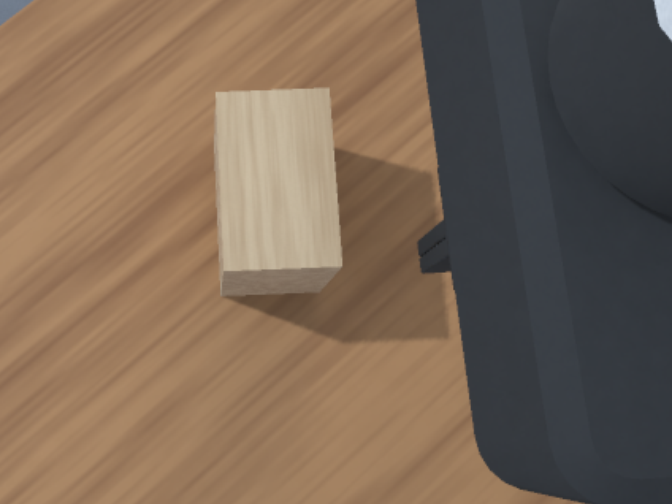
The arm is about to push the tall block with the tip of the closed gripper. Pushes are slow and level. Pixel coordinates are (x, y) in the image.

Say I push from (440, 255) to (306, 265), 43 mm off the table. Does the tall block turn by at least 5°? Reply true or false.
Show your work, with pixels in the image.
In the image, it goes mostly left.
The center of mass is at (271, 198). Projected to the push's height, it's at (273, 191).
The push's line passes below the center of mass.
Pushing left, below the center of mass, turns it clockwise.
Answer: true
